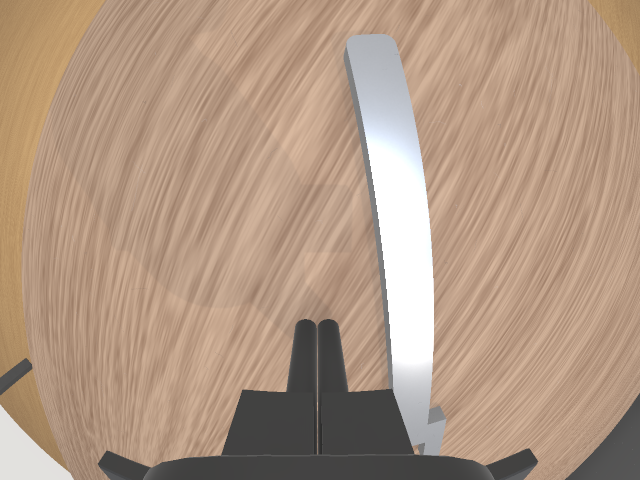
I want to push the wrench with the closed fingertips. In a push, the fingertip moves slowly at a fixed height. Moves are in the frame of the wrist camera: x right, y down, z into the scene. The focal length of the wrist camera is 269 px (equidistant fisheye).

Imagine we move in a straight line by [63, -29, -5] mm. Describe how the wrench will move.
It slides, and turns clockwise by about 20° (seen from above).
